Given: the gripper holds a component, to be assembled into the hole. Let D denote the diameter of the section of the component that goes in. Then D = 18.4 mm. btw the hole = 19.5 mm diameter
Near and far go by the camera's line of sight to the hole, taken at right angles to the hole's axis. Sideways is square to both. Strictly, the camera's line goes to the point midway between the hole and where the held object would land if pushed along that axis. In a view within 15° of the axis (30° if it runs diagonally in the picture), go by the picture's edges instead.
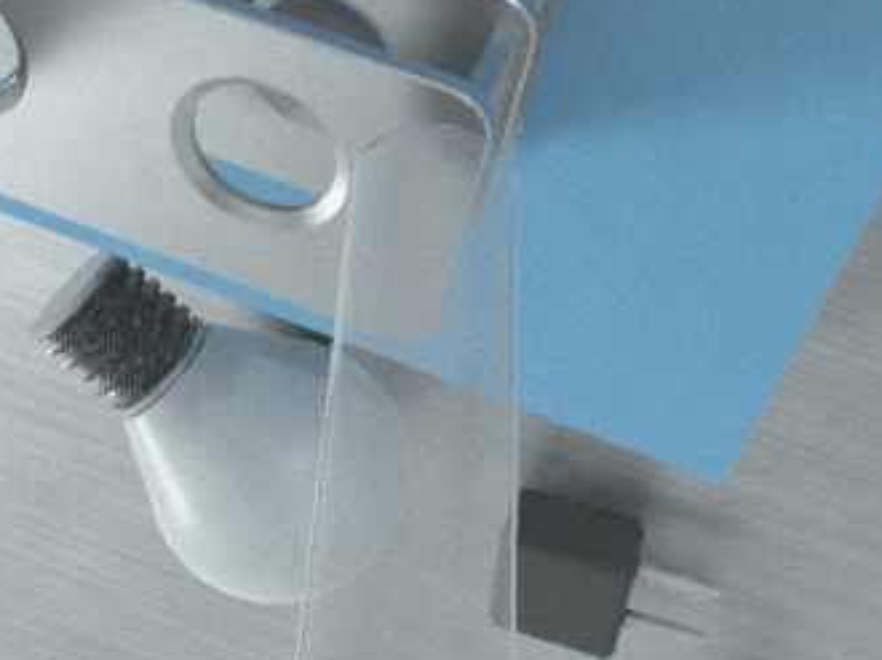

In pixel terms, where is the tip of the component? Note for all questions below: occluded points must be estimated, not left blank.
x=435, y=176

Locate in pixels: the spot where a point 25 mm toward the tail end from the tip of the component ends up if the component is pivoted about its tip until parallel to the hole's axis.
x=360, y=330

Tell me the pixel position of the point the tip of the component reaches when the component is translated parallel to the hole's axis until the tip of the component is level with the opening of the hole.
x=452, y=142

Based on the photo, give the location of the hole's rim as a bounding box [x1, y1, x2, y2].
[184, 90, 332, 218]

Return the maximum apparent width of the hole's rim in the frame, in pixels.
160

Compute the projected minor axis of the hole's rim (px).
112

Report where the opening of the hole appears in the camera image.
x=257, y=156

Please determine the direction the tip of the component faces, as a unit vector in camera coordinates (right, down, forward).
[0.05, -0.71, 0.70]

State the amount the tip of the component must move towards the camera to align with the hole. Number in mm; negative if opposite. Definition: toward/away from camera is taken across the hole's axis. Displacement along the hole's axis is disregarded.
-17.7

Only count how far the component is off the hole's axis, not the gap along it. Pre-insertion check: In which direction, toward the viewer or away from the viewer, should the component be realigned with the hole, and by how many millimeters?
Away from the viewer, 17.7 mm

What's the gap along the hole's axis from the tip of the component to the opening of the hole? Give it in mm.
6.5 mm
